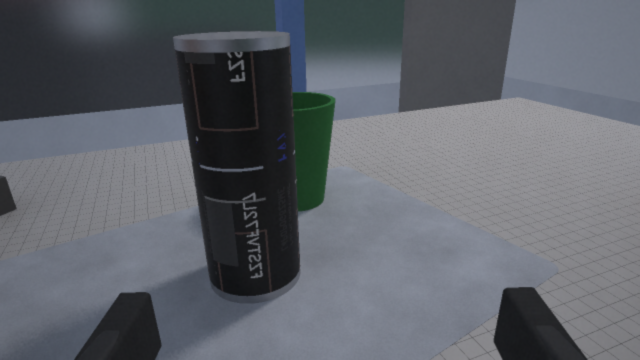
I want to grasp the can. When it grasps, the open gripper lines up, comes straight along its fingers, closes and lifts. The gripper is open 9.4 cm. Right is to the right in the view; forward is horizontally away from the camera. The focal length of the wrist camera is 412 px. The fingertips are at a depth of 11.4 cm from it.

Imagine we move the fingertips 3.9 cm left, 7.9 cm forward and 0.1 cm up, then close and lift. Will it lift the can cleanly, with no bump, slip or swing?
No

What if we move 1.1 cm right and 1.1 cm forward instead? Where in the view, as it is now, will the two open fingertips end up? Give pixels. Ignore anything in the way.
(205, 293) and (518, 289)

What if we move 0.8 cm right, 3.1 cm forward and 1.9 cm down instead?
(218, 300) and (478, 296)

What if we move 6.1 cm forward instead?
(210, 215) and (438, 212)

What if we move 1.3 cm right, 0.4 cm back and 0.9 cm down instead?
(203, 354) and (543, 350)
